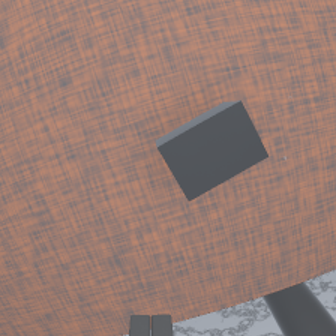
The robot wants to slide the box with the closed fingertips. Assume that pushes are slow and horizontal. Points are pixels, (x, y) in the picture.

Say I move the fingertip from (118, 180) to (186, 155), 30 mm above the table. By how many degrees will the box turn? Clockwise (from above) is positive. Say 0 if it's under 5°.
0
